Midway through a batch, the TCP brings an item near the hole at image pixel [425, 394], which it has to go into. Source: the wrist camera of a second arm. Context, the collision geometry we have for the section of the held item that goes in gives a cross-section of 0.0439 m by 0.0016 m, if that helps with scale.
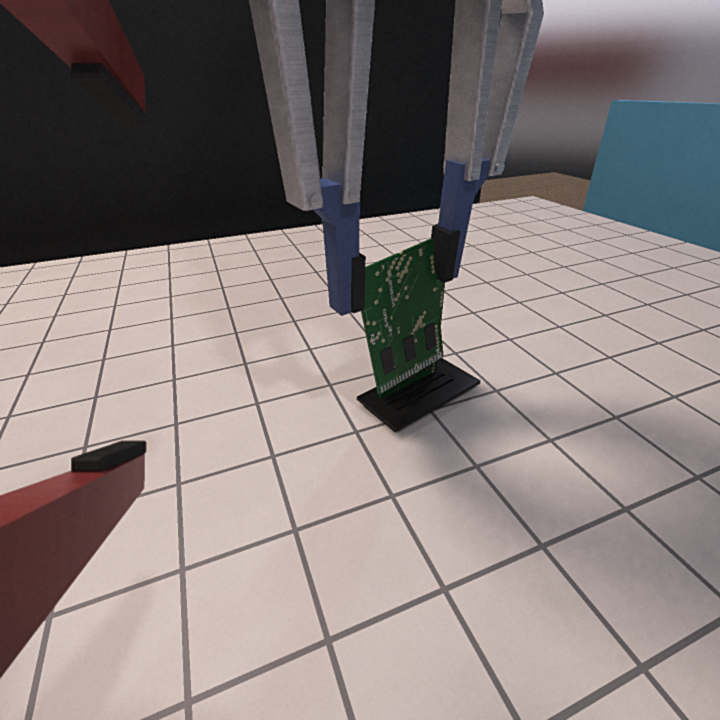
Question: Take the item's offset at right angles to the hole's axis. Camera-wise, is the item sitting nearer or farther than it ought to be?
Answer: nearer
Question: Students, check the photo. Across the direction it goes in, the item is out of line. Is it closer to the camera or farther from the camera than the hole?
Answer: Closer
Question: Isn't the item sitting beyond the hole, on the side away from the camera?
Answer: No
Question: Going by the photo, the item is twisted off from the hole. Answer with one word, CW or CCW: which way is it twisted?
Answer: CW
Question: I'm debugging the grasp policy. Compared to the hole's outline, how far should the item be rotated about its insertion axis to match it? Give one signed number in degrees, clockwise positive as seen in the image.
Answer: -3°
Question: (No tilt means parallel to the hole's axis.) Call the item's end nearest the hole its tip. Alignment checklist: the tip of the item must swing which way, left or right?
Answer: left
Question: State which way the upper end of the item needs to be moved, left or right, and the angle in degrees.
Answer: Right, 9 degrees
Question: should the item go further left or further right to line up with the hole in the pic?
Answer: further right
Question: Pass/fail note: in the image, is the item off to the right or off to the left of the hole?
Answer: Off to the left
